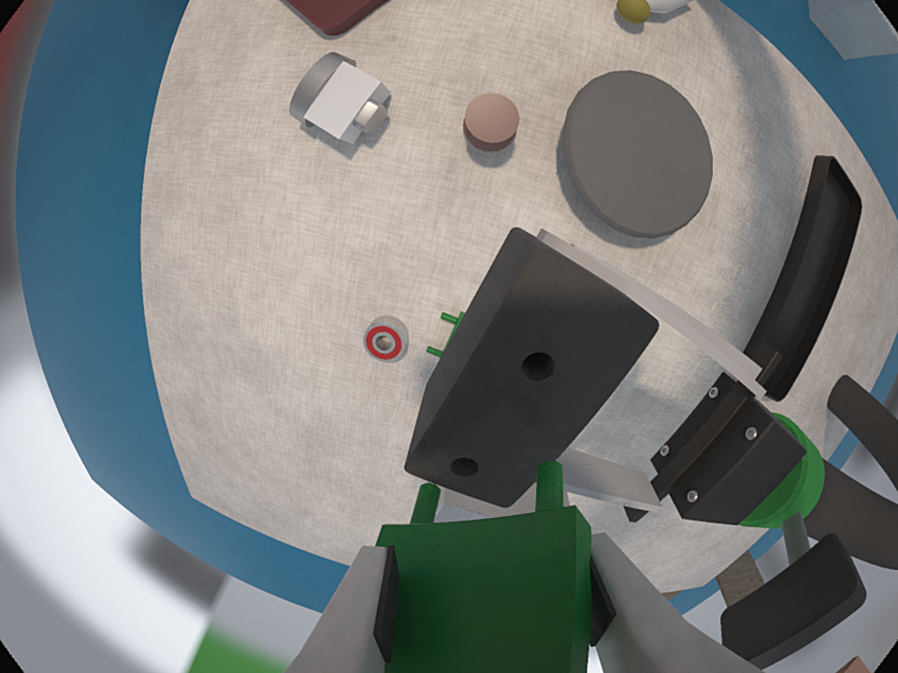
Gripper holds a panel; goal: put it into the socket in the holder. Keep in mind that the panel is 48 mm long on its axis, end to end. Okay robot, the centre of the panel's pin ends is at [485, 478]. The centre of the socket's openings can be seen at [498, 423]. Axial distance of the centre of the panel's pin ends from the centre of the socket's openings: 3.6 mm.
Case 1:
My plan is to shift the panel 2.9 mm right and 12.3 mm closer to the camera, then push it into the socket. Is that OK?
No. Tilt the panel's back end 7 deg right and 12 deg closer to the camera, pivoting on its leading end. Roll it 32 deg counterclockwise, as seen from its back end. Then make that move, and slide it straight in.

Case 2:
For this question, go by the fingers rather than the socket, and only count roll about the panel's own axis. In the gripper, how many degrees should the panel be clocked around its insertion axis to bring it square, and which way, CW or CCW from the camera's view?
33° CW

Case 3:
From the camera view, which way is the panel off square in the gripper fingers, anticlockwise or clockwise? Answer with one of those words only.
anticlockwise
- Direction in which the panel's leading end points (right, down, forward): [0.19, -0.58, 0.79]
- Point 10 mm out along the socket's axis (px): [500, 458]
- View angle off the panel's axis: 60 deg
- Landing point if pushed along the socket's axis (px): [485, 466]
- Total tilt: 14 deg
